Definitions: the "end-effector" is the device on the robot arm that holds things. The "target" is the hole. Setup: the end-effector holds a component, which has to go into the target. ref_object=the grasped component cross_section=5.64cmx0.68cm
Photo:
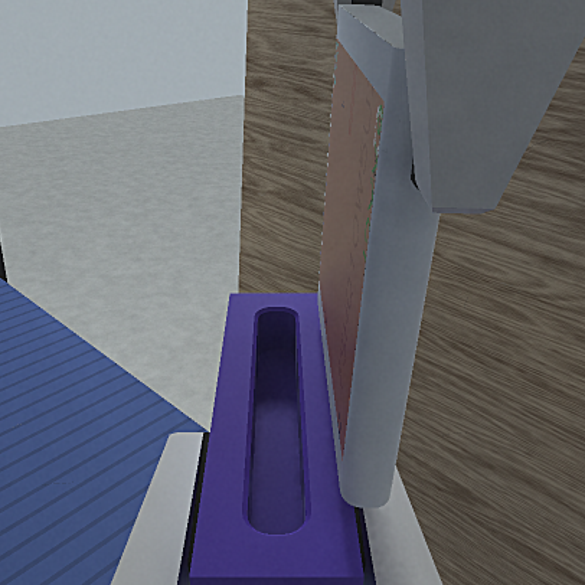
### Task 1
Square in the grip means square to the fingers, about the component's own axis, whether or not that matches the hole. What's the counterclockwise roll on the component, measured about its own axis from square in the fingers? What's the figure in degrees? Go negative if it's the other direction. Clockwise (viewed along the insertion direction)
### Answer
0
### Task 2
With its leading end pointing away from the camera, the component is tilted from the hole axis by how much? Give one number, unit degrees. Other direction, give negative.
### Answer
+1
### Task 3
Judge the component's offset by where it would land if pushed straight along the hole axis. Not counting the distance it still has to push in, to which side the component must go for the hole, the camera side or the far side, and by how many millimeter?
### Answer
To the camera side, 1.2 mm.
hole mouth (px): (276, 392)
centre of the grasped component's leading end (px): (345, 375)
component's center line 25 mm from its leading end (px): (359, 244)
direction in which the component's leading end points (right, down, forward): [-0.03, 0.87, 0.49]
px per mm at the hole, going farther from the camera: 3.6
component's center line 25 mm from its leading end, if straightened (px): (354, 243)
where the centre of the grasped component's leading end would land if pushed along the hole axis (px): (344, 391)
